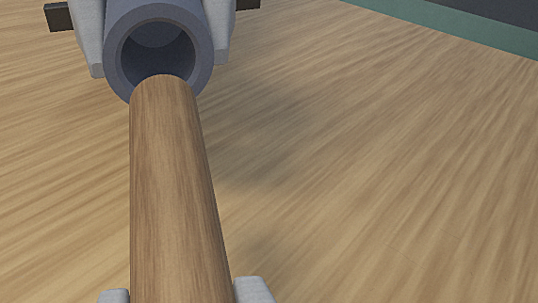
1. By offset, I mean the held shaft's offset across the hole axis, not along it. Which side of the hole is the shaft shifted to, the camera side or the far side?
The far side, 2.3 mm.
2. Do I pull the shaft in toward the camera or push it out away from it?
Pull it in toward the camera, 2.3 mm.
